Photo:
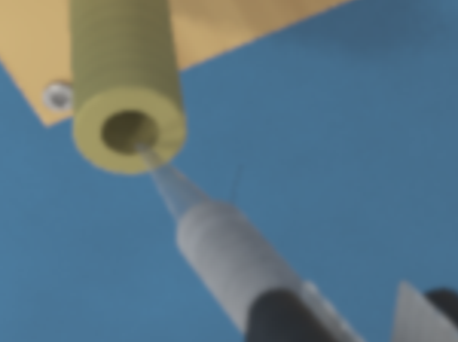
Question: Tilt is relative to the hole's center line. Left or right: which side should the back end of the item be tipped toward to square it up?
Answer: Left
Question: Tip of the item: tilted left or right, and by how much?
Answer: Left by 14°
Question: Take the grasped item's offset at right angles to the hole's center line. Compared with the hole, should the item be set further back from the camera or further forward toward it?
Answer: Further forward
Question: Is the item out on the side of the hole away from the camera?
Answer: Yes
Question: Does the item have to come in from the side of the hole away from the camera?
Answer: Yes
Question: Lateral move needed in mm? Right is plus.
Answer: -1.2 mm
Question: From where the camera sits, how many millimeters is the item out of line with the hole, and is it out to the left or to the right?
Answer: 1.2 mm, to the right
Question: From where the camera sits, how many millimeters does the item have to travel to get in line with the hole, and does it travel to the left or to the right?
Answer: 1.2 mm, to the left
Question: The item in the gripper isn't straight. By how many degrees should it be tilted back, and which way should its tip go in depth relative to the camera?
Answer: 15°, tip toward the camera
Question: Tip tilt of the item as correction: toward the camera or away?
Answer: As correction, the tip should be tilted 15° toward the camera.
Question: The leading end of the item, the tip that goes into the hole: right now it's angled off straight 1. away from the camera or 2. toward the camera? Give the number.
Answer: 1
